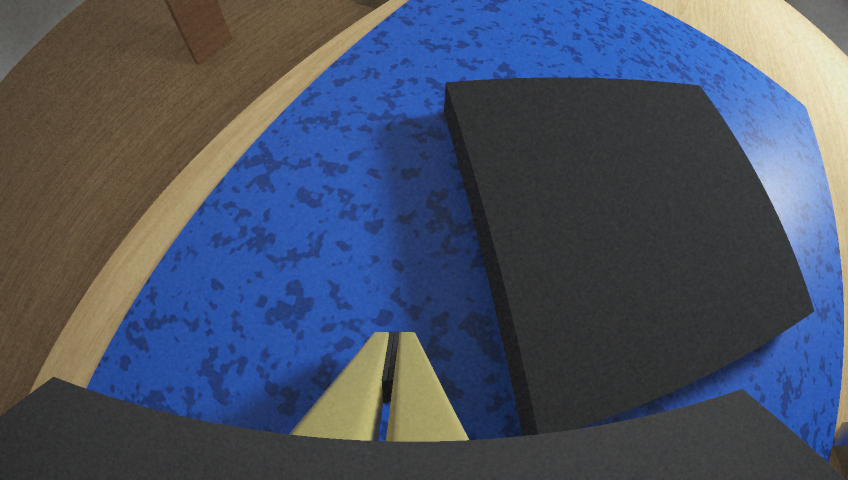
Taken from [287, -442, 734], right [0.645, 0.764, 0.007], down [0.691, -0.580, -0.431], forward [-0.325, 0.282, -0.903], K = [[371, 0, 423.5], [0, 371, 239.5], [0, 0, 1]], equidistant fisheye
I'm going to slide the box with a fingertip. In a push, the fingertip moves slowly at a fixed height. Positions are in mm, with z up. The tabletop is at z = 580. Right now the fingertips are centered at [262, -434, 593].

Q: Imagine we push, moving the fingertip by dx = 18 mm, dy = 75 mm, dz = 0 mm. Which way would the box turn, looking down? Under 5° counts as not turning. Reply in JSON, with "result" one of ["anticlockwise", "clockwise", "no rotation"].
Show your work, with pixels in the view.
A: The push goes from [394, 341] to [558, 257].
In the view, it goes mostly right.
The center of mass is at [654, 208].
The push's line passes through the center of mass.
Pushing right, through the center of mass, slides it with almost no turn.
Answer: {"result": "no rotation"}

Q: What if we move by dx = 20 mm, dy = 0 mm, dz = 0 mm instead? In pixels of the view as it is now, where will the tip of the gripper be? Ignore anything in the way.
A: [429, 382]

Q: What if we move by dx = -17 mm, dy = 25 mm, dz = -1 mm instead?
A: [417, 271]
